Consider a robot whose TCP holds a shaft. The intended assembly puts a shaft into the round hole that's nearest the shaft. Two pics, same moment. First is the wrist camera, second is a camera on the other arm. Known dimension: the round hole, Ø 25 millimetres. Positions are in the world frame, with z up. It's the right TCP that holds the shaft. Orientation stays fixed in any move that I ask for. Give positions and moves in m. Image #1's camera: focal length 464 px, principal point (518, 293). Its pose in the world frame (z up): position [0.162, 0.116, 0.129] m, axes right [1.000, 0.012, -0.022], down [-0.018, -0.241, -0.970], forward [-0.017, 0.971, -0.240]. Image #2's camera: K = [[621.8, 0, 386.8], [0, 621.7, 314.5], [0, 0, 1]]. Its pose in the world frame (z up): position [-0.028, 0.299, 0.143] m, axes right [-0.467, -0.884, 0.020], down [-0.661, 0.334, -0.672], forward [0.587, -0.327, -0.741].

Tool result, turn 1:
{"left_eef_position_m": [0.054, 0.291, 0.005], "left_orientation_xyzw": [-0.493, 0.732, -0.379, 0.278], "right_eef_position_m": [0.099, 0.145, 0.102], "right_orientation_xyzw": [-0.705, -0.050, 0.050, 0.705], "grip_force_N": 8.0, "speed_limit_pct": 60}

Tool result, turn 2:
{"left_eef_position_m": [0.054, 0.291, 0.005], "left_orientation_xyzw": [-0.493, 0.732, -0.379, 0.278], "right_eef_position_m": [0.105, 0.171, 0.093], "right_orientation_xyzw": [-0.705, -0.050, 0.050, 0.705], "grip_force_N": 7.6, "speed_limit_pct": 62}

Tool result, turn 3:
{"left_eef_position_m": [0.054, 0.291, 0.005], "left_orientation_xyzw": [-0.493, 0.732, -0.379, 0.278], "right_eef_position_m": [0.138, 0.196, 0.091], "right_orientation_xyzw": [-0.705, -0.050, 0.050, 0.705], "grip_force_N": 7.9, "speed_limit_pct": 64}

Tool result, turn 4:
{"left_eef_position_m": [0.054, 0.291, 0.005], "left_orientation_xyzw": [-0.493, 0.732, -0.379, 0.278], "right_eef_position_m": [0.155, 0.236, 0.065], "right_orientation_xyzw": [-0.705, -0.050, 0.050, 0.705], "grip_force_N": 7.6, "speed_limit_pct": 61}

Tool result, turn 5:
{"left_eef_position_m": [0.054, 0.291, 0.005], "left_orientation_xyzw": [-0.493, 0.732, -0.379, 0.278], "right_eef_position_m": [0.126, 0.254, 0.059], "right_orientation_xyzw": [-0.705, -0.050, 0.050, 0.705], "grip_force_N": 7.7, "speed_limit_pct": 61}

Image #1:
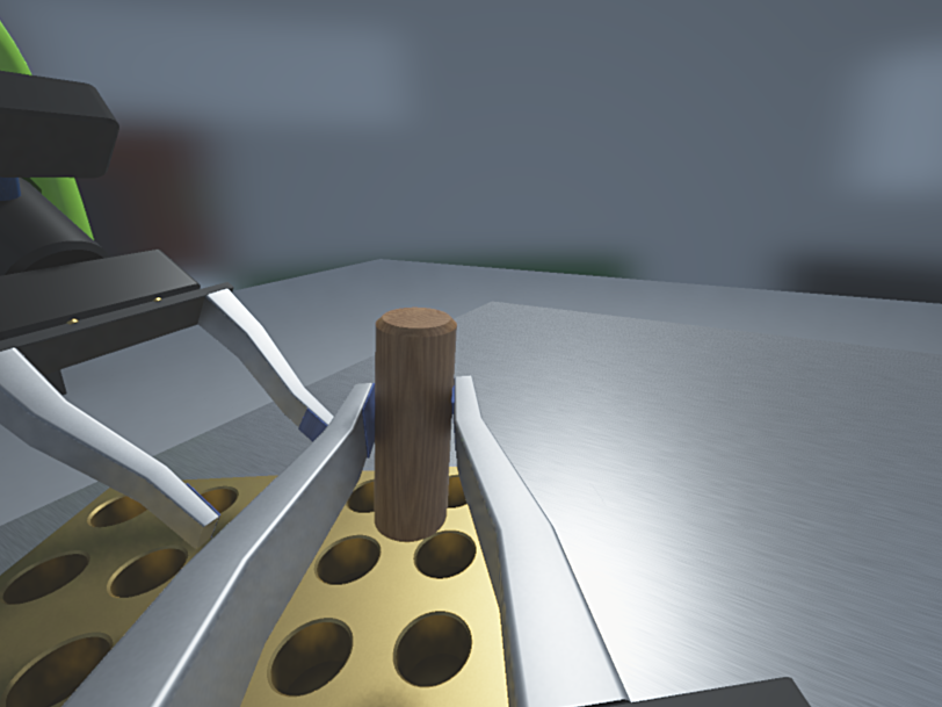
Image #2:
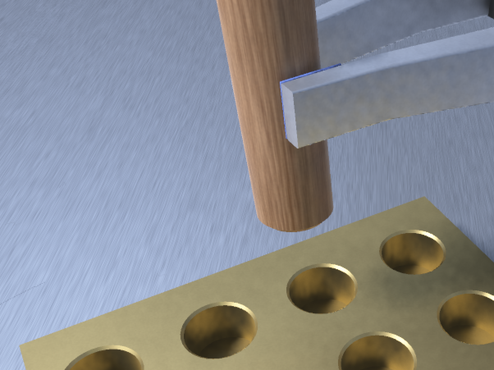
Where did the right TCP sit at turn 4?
[0.155, 0.236, 0.065]
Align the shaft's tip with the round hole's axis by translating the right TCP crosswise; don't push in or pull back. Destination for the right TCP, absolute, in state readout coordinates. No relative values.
[0.132, 0.245, 0.059]
